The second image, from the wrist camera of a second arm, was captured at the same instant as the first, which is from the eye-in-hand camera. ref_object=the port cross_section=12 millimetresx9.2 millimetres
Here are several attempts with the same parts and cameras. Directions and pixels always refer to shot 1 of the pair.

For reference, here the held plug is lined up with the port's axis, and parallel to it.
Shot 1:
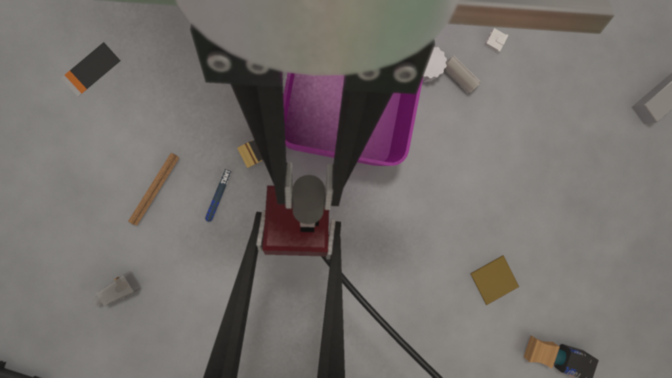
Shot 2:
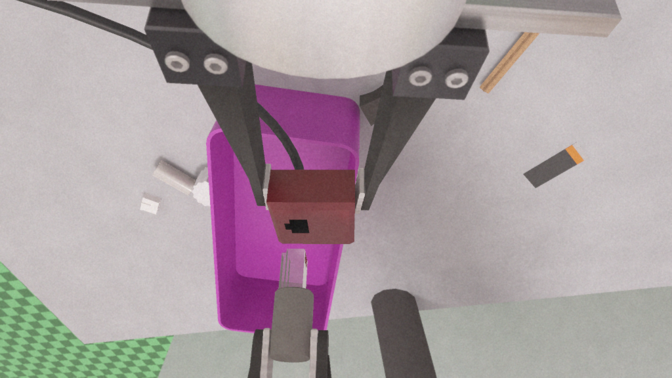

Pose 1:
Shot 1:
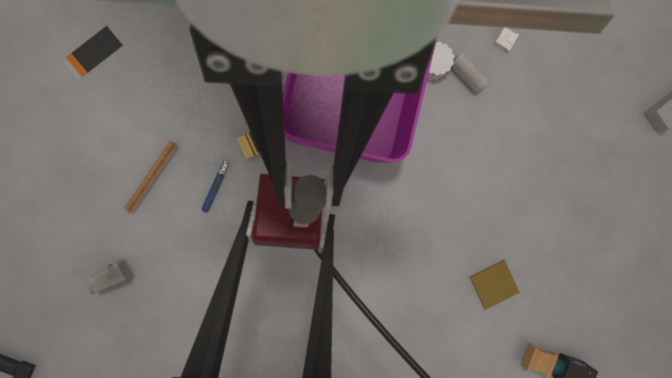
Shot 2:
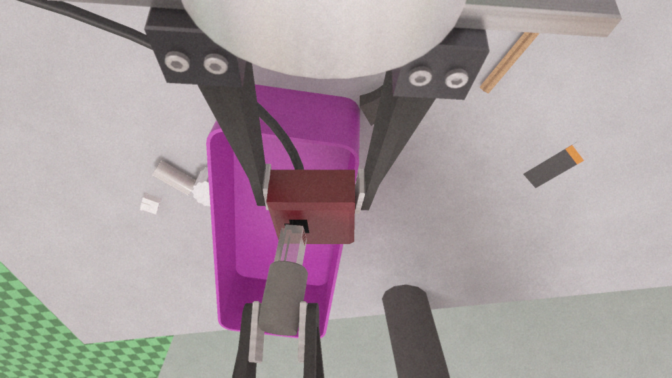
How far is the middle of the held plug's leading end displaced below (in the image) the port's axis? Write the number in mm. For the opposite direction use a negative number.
+3
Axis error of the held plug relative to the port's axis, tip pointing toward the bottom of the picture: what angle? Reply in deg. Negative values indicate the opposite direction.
0
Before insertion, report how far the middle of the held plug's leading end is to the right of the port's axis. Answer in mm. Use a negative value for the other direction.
0
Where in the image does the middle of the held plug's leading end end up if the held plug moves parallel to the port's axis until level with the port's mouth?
(300, 216)
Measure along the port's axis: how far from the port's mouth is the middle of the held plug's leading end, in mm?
3 mm

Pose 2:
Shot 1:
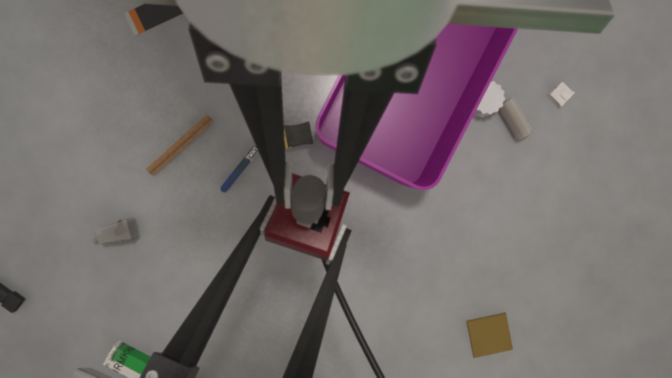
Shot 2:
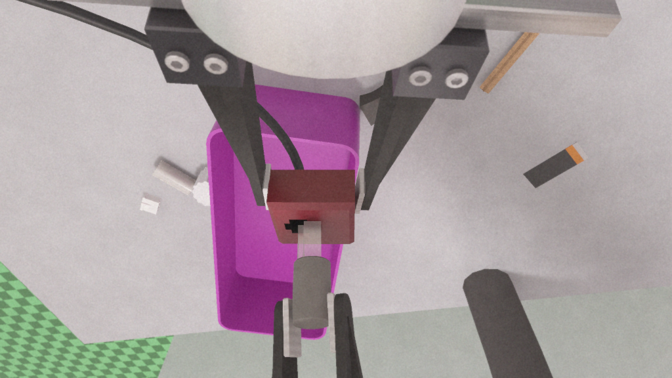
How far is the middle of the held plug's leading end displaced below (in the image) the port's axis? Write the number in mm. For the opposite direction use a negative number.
-2
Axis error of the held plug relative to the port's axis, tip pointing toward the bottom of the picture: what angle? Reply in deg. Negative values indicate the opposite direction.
+1
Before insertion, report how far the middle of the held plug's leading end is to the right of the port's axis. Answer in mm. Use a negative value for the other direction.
-5
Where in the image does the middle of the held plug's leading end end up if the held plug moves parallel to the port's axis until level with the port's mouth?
(307, 215)
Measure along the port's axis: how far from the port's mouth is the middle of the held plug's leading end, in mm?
0 mm
